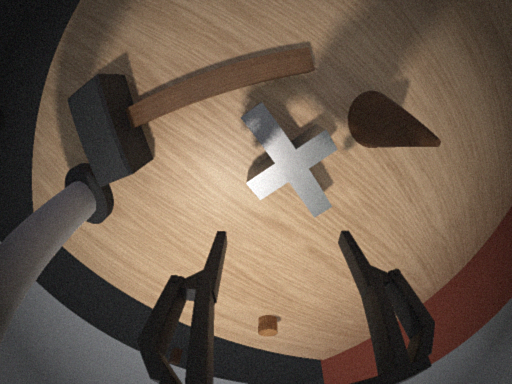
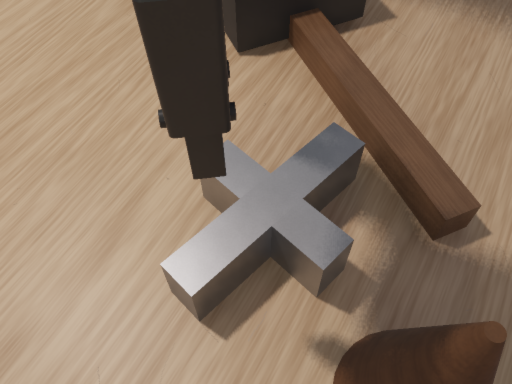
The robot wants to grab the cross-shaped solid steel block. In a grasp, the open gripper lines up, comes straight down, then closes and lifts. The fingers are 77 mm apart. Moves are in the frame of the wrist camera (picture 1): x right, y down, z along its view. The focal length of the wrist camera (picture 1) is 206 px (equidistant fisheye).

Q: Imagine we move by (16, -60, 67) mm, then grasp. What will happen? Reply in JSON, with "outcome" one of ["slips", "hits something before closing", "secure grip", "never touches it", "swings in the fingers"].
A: {"outcome": "secure grip"}

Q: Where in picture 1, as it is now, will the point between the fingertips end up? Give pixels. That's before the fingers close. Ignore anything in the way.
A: (291, 162)

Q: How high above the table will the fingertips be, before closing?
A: 14 mm
